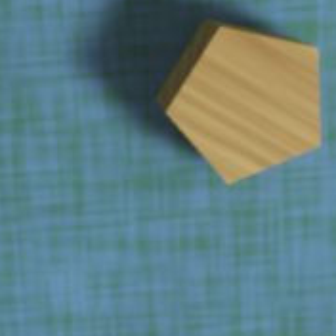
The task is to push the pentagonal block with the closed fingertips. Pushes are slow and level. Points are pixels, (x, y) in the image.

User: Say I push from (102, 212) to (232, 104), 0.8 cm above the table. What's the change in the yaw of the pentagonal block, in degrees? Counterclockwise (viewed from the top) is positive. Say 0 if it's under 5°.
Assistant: 0

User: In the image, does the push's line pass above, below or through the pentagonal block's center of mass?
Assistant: Through it

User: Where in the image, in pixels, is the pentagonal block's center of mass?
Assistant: (242, 97)
